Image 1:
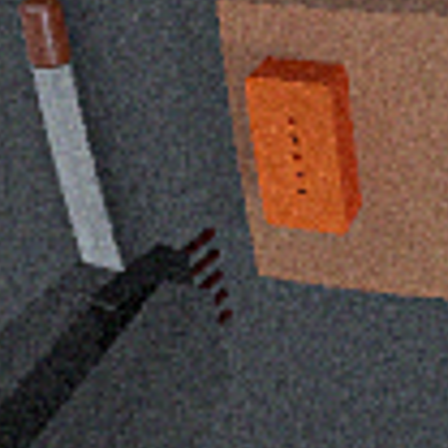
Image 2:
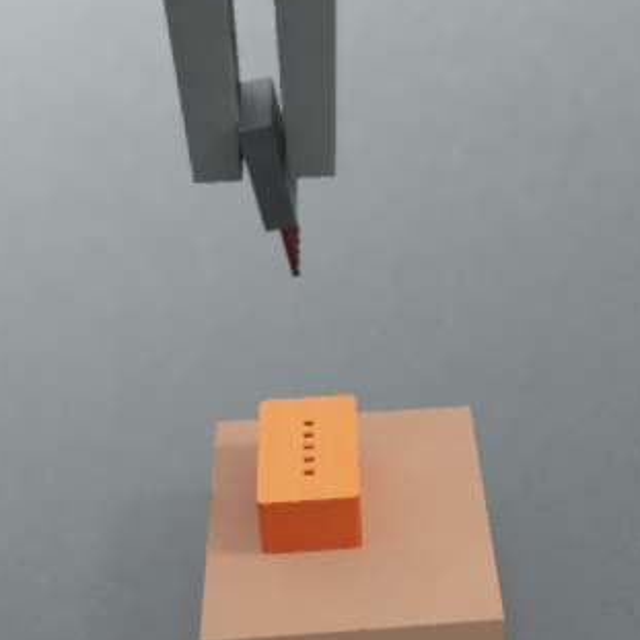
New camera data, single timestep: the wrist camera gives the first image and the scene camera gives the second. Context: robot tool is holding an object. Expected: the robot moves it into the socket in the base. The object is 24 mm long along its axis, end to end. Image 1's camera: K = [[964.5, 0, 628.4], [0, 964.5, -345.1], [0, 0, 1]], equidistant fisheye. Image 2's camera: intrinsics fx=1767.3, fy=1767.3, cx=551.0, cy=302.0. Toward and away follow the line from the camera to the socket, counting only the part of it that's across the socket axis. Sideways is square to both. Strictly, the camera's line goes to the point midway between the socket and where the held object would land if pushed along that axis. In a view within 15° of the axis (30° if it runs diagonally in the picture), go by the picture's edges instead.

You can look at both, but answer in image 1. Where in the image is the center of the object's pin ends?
(220, 272)

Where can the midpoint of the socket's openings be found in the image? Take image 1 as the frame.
(295, 158)

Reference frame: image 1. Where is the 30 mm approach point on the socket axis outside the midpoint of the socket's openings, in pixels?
(226, 252)

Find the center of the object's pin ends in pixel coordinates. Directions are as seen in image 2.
(296, 253)

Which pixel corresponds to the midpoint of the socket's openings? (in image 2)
(308, 446)

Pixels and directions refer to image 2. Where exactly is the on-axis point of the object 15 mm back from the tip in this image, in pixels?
(270, 159)

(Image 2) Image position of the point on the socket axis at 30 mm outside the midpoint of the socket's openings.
(295, 272)

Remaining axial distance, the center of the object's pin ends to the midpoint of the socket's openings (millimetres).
33.5 mm

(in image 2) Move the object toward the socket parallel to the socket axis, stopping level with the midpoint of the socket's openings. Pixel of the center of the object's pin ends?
(310, 450)

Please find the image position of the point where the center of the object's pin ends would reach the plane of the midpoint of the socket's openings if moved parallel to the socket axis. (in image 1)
(298, 164)

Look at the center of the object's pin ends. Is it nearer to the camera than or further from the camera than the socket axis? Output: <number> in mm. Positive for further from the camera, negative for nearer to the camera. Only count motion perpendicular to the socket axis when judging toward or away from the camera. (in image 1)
0.6

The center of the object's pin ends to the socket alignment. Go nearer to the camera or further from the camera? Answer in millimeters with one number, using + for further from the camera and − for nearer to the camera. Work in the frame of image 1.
-0.6

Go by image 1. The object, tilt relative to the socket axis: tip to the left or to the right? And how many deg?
8° right

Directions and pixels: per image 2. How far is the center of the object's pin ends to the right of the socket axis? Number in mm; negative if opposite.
0.4
